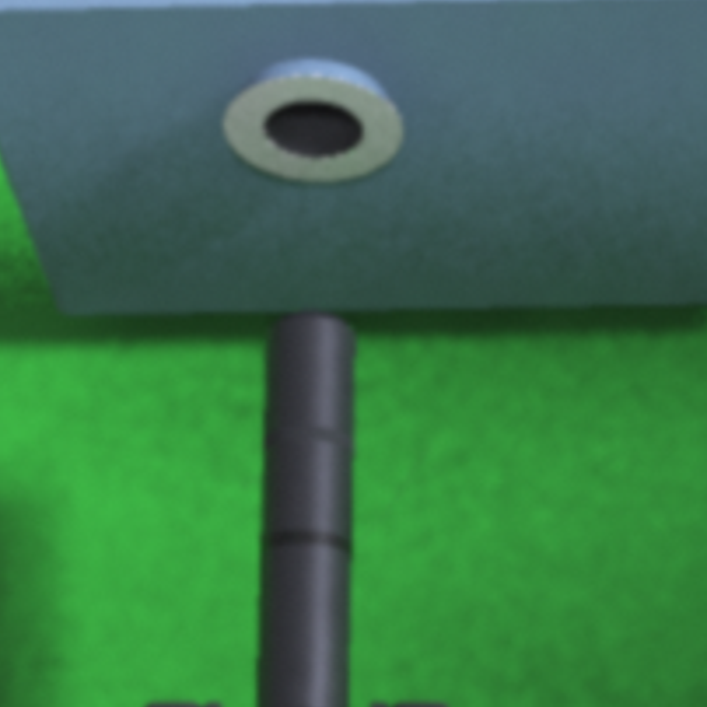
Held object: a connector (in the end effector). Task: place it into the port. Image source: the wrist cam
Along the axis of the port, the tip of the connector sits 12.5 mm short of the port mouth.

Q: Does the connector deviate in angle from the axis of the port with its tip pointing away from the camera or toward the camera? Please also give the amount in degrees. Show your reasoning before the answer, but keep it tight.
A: Tip at (311, 323)
20 mm back along its center line: (305, 594)
If it were straight, that would be at (302, 584)
The difference has a component of 11.5 px away from the camera
At about 6.14 px/mm, that's 11.5 / 6.14 = 1.9 mm
Its tail end leans asin(1.9 / 20) = 5° that way, so its tip points toward the camera
=> 5 degrees toward

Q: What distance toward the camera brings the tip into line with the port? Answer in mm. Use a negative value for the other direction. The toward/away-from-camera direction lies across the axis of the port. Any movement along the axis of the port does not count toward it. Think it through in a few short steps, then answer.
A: Tip at (311, 323), port at (313, 129)
Gap along the axis ≈ 12.5 mm
Pushed straight in, it lands at (316, 170)
Its miss has a component of 41.0 px away from the camera
Scale that way ≈ 8.16 px/mm
Offset = 41.0 / 8.16 = 5.0 mm
=> 5.0

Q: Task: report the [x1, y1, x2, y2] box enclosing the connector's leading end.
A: [279, 310, 343, 337]

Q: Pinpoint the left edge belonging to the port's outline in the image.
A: (262, 126)

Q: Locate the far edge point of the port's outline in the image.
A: (312, 158)

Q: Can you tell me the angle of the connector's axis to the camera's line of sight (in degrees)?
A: 65

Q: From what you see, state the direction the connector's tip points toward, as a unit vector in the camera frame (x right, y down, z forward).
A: [0.00, -0.97, 0.25]

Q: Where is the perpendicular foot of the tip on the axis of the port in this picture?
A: (308, 285)

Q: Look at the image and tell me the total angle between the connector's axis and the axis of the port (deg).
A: 5
